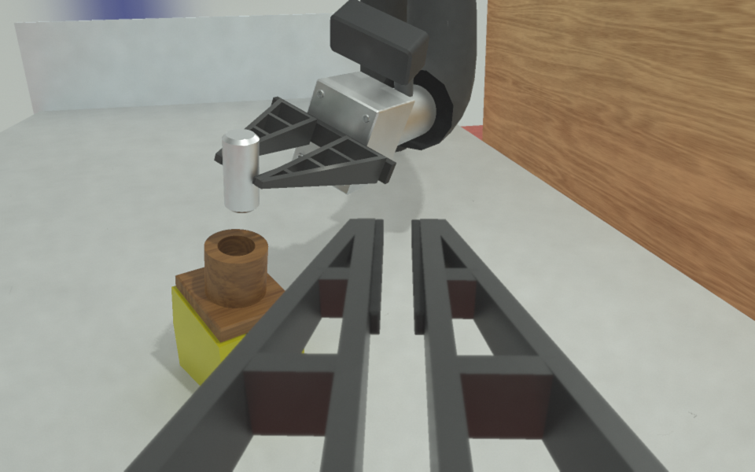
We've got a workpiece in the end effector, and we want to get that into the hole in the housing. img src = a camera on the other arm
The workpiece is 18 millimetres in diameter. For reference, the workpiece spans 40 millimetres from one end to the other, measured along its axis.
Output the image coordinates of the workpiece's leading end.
[242, 206]

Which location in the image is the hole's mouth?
[236, 245]

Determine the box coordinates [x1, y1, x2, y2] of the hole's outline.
[217, 235, 255, 256]

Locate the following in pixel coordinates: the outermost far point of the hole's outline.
[236, 235]

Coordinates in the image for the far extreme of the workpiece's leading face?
[242, 200]

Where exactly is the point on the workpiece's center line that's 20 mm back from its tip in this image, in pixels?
[241, 172]

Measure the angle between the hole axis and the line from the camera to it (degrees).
56

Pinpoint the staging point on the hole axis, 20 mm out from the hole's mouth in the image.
[236, 213]

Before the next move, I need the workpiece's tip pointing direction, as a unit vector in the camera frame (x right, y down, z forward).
[-0.09, 0.85, 0.51]

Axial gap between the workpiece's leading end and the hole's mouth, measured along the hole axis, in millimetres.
22.6 mm

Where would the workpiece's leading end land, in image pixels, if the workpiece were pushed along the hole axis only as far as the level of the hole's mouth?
[241, 243]

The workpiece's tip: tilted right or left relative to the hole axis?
right

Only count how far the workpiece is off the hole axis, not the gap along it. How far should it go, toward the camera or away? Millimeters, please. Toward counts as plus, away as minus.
+2.5 mm

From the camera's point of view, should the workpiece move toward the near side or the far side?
Toward the near side.
